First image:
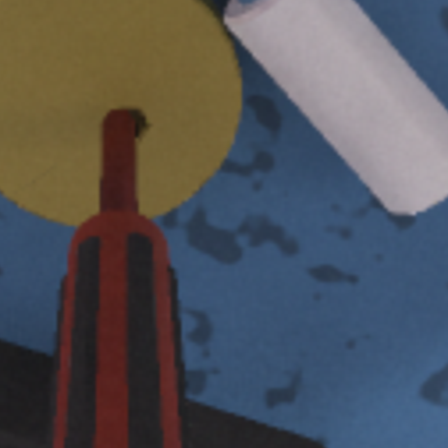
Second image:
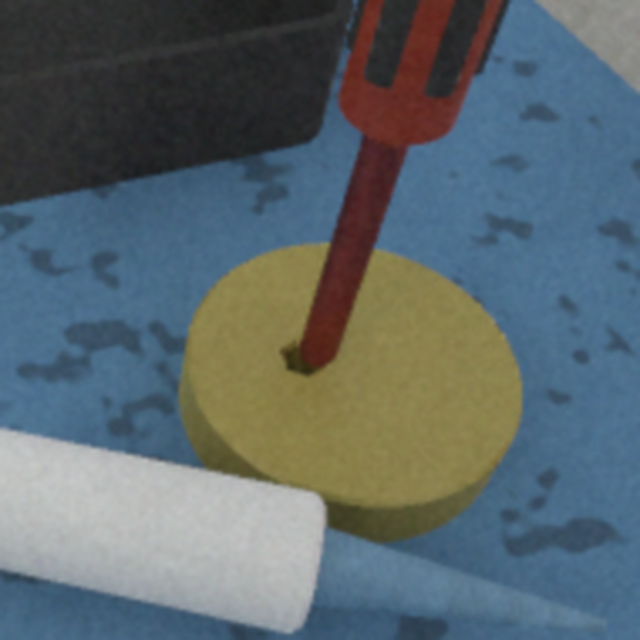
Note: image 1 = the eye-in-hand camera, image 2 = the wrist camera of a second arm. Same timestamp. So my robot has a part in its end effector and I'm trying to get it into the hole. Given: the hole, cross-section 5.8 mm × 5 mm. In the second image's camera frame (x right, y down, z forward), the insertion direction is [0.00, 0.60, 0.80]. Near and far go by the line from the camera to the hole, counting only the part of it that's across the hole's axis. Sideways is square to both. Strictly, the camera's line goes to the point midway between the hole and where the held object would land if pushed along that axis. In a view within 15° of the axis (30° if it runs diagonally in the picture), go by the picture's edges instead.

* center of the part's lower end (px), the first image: (118, 121)
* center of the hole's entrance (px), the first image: (129, 125)
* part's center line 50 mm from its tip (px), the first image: (118, 271)
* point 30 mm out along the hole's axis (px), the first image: (131, 206)
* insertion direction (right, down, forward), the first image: [0.01, -0.26, 0.97]
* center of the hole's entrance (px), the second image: (303, 357)
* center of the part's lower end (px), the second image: (316, 354)
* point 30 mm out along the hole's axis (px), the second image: (349, 209)
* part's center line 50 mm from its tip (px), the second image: (407, 75)
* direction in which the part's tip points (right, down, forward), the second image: [0.00, 0.60, 0.80]
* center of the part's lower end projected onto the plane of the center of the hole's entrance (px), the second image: (316, 355)
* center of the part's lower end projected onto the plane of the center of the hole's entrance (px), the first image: (118, 120)
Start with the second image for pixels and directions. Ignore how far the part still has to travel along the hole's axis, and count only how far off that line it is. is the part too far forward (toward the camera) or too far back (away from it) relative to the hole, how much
too far back, 1.1 mm
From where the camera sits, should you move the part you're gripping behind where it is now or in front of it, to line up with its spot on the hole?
In front
